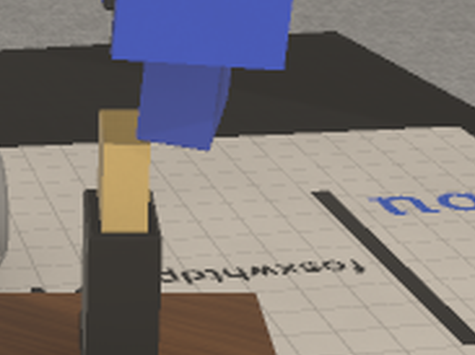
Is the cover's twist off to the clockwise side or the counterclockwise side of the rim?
clockwise
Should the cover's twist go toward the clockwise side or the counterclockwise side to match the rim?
counterclockwise
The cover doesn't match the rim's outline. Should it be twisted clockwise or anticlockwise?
anticlockwise
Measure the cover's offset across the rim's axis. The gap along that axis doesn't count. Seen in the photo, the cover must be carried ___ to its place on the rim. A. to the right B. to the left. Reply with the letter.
B
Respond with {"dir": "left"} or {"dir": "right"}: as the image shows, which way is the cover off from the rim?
{"dir": "right"}
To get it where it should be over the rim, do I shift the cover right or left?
left
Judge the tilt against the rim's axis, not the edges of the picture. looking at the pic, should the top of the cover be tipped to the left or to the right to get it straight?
left
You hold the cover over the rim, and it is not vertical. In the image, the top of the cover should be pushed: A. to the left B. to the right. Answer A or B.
A
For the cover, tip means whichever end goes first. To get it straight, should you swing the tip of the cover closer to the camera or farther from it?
closer
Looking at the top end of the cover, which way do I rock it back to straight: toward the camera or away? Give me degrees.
Away from the camera, 5°
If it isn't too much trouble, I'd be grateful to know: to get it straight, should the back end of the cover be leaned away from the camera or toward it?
Away
